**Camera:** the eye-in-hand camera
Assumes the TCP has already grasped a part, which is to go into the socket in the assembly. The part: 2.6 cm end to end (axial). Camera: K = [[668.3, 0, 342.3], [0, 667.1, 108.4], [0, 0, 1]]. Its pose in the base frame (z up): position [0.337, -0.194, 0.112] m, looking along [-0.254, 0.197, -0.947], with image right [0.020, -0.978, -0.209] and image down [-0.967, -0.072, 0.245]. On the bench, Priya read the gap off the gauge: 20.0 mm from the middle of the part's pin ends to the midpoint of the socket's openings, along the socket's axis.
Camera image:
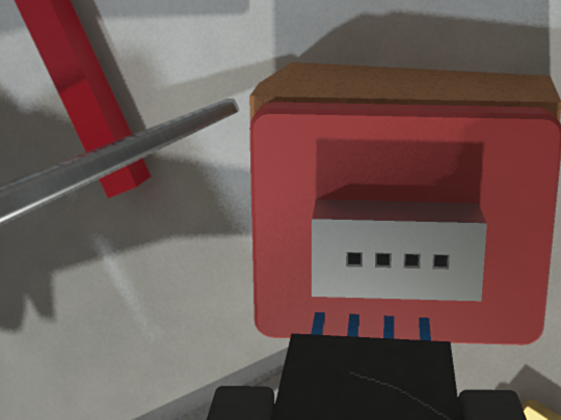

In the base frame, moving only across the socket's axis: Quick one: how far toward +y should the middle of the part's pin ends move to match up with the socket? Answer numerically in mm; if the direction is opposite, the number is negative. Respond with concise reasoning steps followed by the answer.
Move to the right ≈ 4.7 mm, along [0.09, -0.98, -0.18]
Move away from the viewer ≈ 1.2 mm, along [-1.00, -0.09, -0.01]
y: 4.7 × -0.98 + 1.2 × -0.09 = -4.7 mm
Answer: -4.7
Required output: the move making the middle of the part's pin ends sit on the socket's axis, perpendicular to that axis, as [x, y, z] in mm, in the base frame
[-0.7, -4.7, -0.9]
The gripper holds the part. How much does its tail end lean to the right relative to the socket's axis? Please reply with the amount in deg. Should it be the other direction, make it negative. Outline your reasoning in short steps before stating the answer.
Tip at (371, 319)
10 mm back along its center line: (369, 364)
If it were straight, that would be at (372, 361)
The difference has a component of 3.2 px to the left
At about 7.54 px/mm, that's 3.2 / 7.54 = 0.4 mm
Its tail end leans asin(0.4 / 10) = 2° that way, so its tip points to the right
Answer: -2
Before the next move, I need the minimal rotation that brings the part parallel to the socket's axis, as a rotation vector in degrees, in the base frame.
[2, 3, 1]
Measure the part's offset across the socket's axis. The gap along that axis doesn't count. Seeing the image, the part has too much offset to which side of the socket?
The left
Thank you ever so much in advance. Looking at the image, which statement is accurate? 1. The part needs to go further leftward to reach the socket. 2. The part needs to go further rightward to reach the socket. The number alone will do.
2
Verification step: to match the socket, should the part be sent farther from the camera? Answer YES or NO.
YES
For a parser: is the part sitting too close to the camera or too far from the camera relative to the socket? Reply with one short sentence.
It is too close to the camera.
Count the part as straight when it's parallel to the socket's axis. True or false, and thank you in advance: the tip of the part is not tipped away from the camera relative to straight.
True
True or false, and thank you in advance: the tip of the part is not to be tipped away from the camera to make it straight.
False
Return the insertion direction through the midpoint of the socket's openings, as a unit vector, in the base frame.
[0.00, 0.18, -0.98]
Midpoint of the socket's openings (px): (397, 260)
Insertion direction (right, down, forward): [0.03, -0.25, 0.97]
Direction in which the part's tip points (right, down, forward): [0.07, -0.30, 0.95]
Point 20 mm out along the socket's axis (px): (404, 324)
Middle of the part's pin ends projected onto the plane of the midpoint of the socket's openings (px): (370, 255)
